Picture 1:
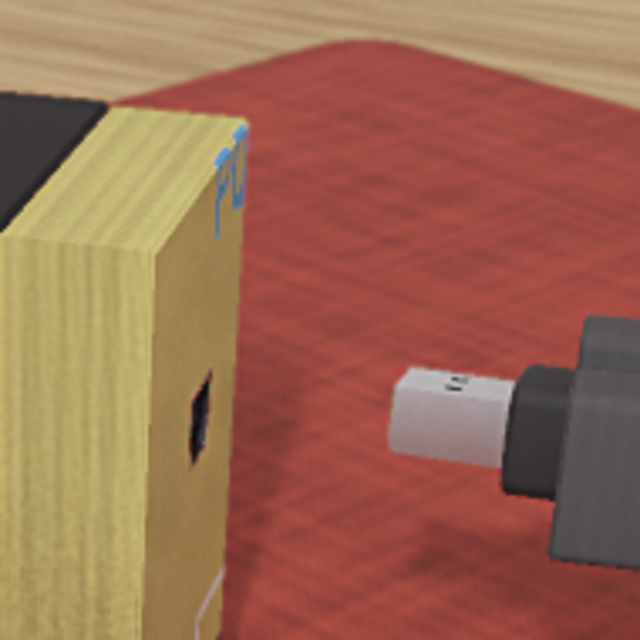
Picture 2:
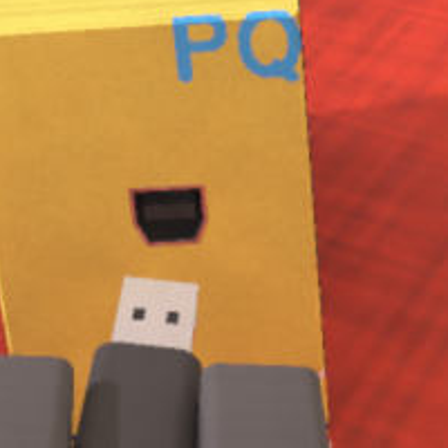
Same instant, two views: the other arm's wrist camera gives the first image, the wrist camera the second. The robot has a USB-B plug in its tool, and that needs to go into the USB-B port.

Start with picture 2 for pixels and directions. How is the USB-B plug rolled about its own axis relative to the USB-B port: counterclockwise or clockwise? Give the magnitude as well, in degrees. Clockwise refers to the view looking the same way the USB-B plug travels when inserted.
clockwise, 8°

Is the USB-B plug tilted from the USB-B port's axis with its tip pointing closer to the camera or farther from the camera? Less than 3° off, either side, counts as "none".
none

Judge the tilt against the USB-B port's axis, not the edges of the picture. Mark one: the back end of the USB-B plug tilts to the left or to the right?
left

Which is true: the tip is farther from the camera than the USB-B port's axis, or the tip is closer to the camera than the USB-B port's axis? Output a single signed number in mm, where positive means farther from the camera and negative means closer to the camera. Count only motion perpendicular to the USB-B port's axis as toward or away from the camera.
-4
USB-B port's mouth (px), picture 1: (199, 421)
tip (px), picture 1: (398, 410)
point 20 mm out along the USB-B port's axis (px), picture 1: (385, 445)
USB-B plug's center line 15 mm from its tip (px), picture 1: (542, 431)
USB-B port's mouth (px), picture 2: (169, 215)
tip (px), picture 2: (160, 305)
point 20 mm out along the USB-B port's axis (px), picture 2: (161, 329)
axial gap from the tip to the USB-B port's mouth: 21 mm
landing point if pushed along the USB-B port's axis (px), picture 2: (169, 189)
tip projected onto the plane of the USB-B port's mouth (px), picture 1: (201, 386)
